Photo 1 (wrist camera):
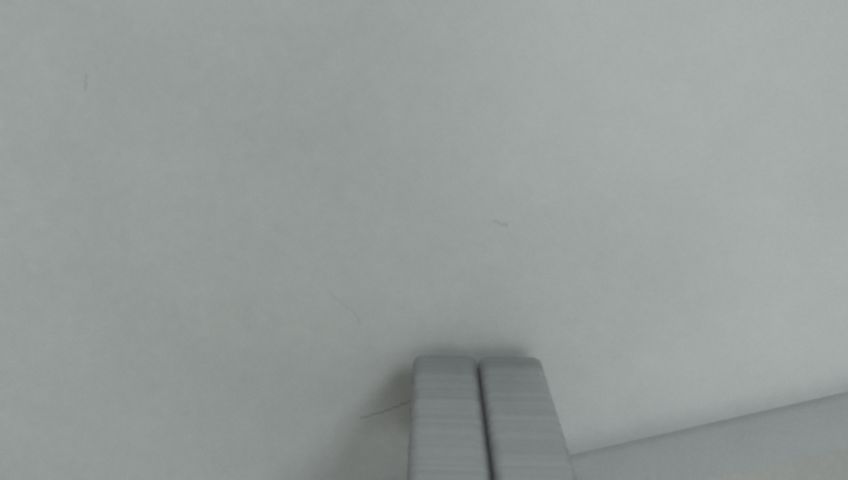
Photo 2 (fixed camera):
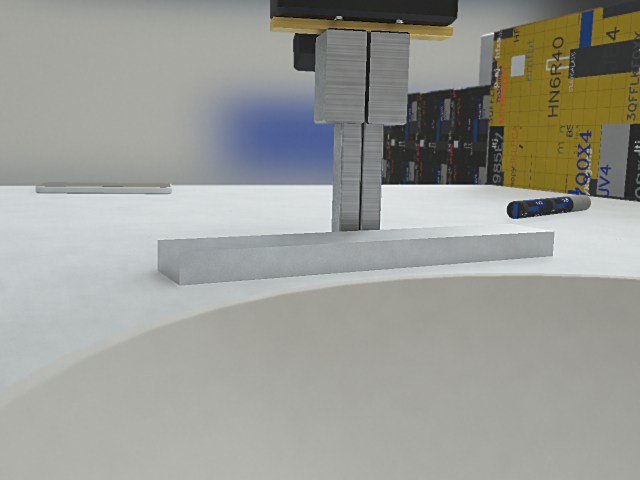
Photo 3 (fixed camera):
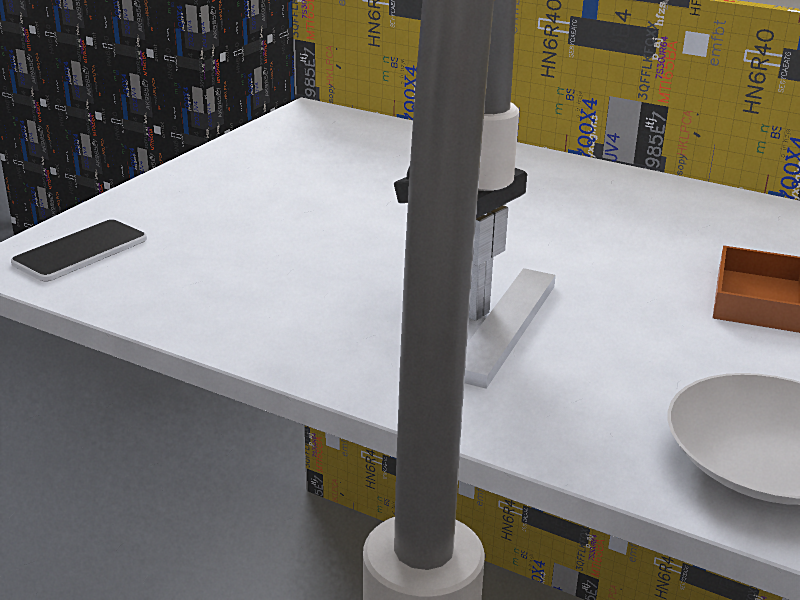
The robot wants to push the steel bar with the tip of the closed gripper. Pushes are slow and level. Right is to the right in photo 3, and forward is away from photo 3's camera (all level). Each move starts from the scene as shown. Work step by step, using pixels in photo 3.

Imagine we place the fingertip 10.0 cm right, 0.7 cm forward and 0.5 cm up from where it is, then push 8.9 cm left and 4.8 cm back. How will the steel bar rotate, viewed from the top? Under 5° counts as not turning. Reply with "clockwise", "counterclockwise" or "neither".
Center of mass: [506, 323]
Path: [568, 307] to [488, 328]
Looking along the push, its line passes 0.4 cm left of the center of mass.
That leaves almost no lever to turn it.
Answer: neither

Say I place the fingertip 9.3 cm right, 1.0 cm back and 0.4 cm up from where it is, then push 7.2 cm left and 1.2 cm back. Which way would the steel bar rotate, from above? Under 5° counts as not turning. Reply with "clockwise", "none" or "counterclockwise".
Center of mass: [506, 323]
Path: [564, 315] to [496, 320]
Looking along the push, its line passes 0.5 cm right of the center of mass.
Pushing on the right turns it counterclockwise.
Answer: counterclockwise

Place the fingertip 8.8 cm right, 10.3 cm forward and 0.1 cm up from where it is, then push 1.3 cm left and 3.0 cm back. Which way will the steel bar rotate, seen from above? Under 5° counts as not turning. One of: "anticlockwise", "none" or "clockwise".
Center of mass: [506, 323]
Path: [546, 268] to [537, 280]
The line of the push goes through the center of mass.
That leaves almost no lever to turn it.
Answer: none
